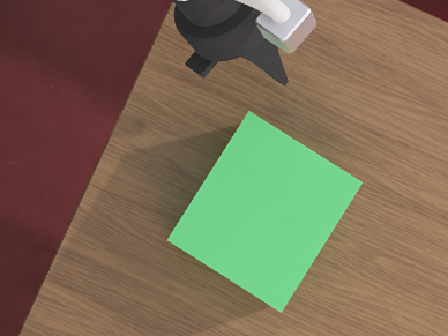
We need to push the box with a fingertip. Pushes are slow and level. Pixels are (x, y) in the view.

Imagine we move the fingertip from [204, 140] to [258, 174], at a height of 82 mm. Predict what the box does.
It slides, and turns clockwise by about 15° (seen from above).
